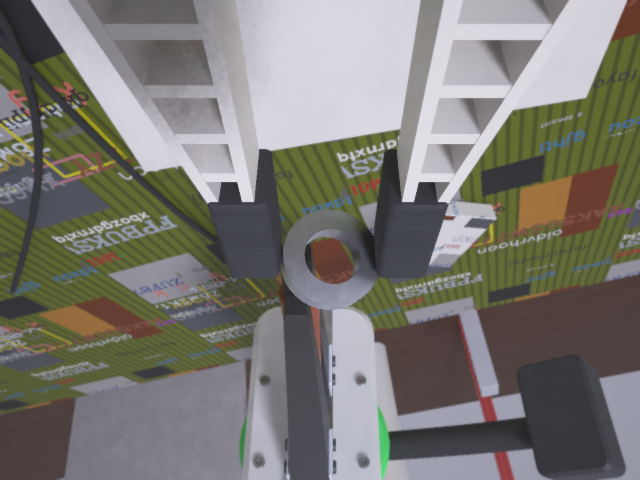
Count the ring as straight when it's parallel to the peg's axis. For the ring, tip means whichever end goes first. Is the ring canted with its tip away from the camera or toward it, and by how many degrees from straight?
Tip away from the camera, 15.2°

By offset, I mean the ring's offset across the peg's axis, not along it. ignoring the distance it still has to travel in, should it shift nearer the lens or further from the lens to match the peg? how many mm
further from the lens, 5.7 mm

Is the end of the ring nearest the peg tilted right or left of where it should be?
left

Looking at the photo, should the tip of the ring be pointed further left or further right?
It should be pointed further right.

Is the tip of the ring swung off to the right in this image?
No.

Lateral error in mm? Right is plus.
6.3 mm

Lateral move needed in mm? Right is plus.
-6.3 mm
